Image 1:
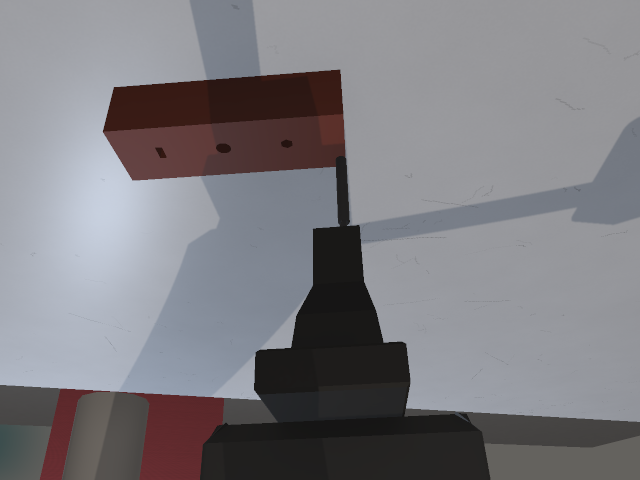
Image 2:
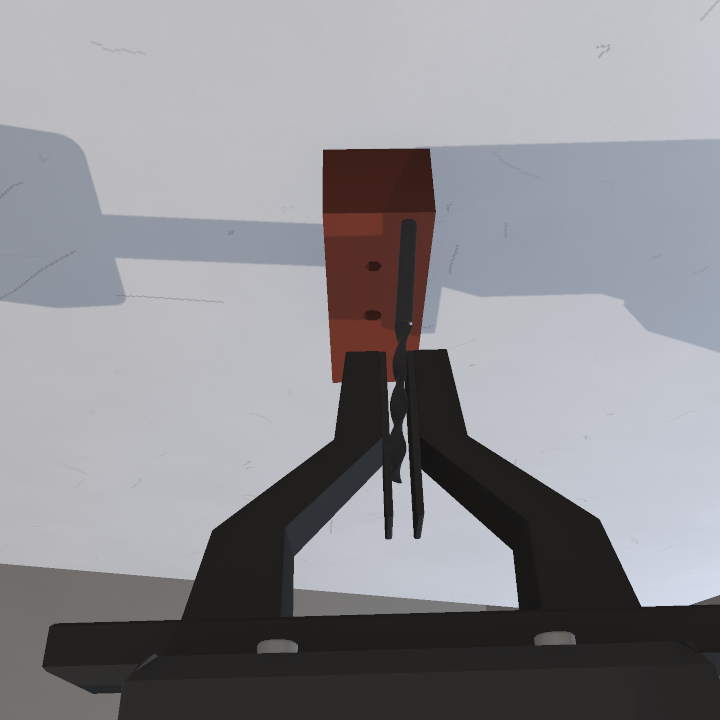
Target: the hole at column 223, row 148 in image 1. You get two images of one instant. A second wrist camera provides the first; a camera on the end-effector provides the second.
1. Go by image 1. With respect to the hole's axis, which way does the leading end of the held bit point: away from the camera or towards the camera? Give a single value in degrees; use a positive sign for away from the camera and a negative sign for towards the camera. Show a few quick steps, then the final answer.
If it were straight, the held bit would be seen about 50° from end-on
It's seen about 45° from end-on
Its rear end leans 50 - 45 = 5° towards the camera, so its leading end points away from the camera
Answer: 5

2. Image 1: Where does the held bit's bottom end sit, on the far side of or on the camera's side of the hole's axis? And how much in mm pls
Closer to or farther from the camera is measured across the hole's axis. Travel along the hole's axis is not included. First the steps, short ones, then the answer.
Image 1: leading end at (340, 159), hole at (223, 148)
Image 2: leading end at (409, 222), hole at (372, 315)
Let g be the gap along the axis, d the offset away from image 1's camera, and s the offset to the right in image 1
s ≈ 33.5 mm
In image 1 it looks -0.9 mm out along the axis: 0.76 g + 0.64 d - 0.09 s = -0.9
In image 2 it looks 7.7 mm across the axis (right is positive): 0.98 d + 0.18 s = 7.7
Solving: g = 1.3 mm, d = 1.7 mm
Answer: 1.7 mm to the far side

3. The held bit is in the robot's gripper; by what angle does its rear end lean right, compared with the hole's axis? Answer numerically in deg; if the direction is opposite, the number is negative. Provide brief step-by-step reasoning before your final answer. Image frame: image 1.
Leading end at (340, 159)
20 mm back along its center line: (343, 212)
If it were straight, that would be at (344, 216)
The difference has a component of 1.8 px left
At about 3.72 px/mm, that's 1.8 / 3.72 = 0.5 mm
Its rear end leans asin(0.5 / 20) = 1° that way, so its leading end points right
Answer: -1

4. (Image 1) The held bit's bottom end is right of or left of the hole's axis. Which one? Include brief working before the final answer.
Leading end at (340, 159), hole at (223, 148)
Gap along the axis ≈ 1.4 mm
Pushed straight in, it lands at (340, 155)
Its miss has a component of 117.3 px right
Scale that way ≈ 3.5 px/mm
Offset = 117.3 / 3.5 = 33.5 mm
Answer: right
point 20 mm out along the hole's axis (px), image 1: (218, 206)
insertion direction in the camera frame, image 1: [-0.02, -0.85, 0.52]
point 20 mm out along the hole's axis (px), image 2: (374, 392)
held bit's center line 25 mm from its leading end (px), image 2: (403, 332)
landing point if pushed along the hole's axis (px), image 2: (408, 217)

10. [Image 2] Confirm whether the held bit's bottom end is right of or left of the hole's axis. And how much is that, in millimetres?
8.6 mm right

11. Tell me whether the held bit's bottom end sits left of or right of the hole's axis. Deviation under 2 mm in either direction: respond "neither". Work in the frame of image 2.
right

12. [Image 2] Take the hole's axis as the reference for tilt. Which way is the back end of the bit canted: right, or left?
It's canted left.
